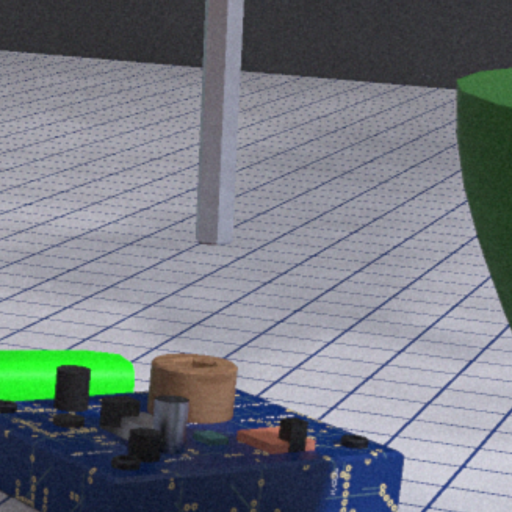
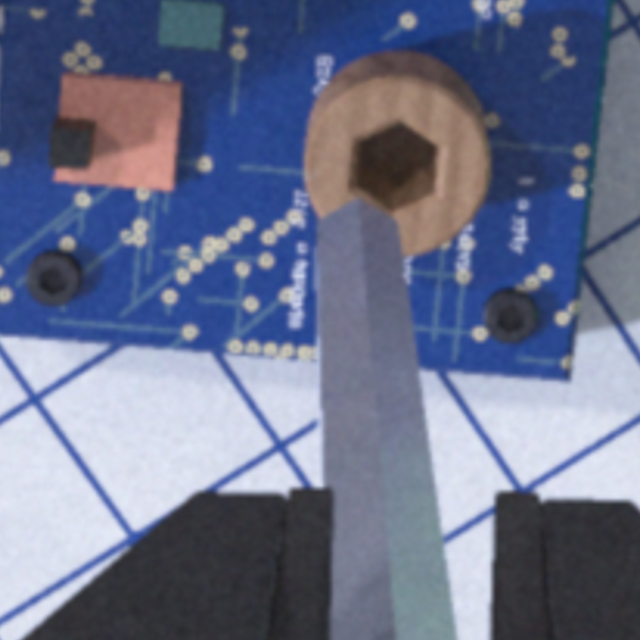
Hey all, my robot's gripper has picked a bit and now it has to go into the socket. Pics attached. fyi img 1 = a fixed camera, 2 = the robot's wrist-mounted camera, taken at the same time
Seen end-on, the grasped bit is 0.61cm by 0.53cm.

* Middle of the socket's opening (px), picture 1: (194, 362)
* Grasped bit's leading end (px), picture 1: (213, 242)
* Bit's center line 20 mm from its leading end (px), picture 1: (219, 113)
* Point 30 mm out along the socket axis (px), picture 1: (212, 175)
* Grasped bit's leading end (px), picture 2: (356, 241)
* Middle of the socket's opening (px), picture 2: (397, 168)
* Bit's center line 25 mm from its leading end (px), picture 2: (366, 365)
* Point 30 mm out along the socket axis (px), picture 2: (399, 306)
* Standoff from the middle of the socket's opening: 20 mm
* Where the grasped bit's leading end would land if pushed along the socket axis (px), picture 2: (360, 157)
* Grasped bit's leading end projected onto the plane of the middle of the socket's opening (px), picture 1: (201, 366)
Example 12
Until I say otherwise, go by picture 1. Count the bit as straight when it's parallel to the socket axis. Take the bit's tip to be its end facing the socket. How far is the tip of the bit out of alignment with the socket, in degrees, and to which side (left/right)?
2.9 degrees, right
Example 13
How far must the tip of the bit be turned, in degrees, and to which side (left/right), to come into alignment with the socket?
2.9 degrees, left
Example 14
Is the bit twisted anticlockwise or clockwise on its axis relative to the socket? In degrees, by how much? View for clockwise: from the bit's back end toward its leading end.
4.0° anticlockwise
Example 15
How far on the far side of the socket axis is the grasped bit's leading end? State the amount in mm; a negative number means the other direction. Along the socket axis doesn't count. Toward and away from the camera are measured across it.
-3
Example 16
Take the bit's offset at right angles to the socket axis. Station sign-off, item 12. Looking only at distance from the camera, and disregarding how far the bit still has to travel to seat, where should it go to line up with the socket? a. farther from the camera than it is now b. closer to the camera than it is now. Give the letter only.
a
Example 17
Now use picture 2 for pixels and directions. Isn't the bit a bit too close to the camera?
Yes
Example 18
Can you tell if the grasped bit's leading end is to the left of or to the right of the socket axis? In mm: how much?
3 mm left
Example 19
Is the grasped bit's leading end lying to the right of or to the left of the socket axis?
Left
